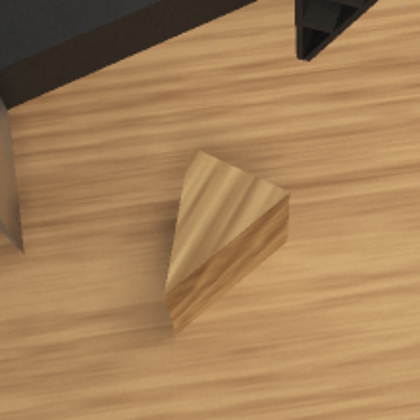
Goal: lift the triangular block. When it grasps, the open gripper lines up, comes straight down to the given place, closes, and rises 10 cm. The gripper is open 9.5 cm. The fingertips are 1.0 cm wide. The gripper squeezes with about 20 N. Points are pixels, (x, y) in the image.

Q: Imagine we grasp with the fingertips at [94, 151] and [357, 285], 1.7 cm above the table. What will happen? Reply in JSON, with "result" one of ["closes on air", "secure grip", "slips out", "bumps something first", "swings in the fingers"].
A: {"result": "secure grip"}
